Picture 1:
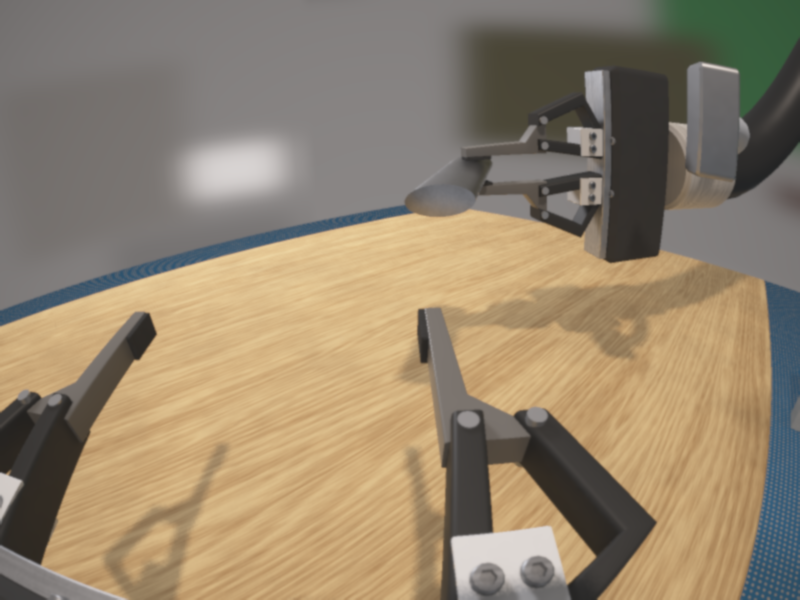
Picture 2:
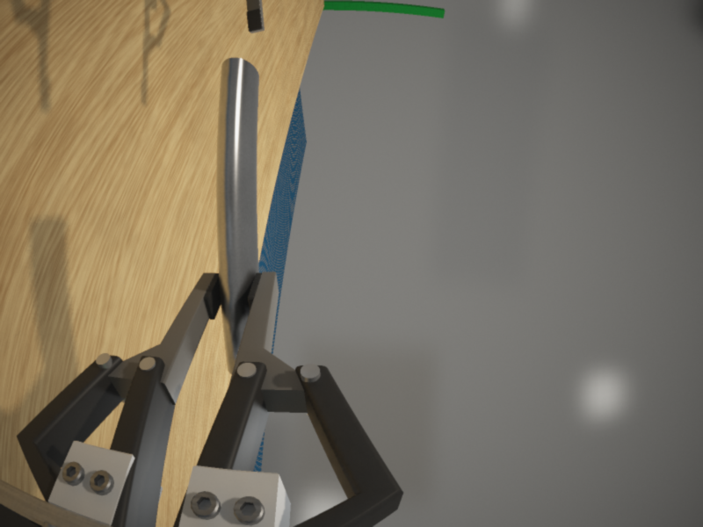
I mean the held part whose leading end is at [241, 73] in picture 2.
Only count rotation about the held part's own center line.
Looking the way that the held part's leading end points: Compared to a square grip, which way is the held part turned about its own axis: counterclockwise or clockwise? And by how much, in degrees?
Clockwise, 2°

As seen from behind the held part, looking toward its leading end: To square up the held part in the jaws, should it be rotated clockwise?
No

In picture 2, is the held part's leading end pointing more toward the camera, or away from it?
Away

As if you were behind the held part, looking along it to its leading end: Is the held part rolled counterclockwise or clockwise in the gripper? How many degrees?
Clockwise, 2°
